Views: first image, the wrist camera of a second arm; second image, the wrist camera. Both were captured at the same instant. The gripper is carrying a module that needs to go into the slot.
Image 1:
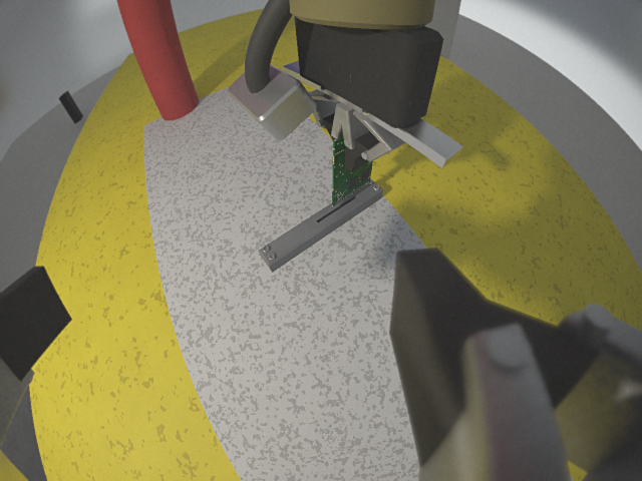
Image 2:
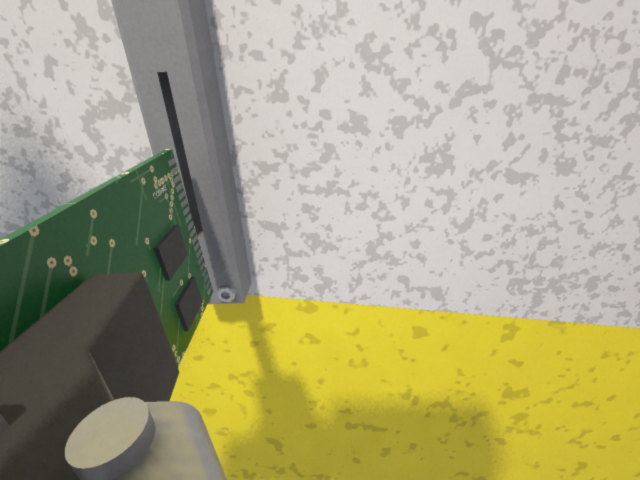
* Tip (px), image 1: (351,194)
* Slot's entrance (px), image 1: (337,208)
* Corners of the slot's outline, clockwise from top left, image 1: (316,220), (355,195), (357,197), (318,222)
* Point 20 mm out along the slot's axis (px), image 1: (337,192)
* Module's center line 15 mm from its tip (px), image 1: (352,181)
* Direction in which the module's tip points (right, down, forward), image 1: [0.02, 0.54, 0.84]
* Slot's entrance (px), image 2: (183,163)
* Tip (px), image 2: (192,228)
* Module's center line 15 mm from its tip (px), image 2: (169,258)
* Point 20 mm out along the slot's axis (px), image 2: (143,185)
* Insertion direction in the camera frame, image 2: [0.02, -0.44, 0.90]
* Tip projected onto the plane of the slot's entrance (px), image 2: (200,219)
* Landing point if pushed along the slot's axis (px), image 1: (351,198)

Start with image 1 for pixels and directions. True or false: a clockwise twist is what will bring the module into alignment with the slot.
True

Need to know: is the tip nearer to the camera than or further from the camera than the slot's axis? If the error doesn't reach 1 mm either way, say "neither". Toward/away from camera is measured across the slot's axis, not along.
Further

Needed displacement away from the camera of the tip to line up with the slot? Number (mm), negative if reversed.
-11.3

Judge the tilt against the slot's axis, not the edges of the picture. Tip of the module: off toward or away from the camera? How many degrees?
Toward, 3°

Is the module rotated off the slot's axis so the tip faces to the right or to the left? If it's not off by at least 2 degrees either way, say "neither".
neither

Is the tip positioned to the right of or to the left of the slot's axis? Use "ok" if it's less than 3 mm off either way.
Right

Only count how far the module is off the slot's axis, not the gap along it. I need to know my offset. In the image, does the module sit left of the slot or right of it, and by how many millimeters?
Right of it, 10.7 mm

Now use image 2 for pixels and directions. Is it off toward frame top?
No

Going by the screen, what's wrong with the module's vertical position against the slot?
It's low
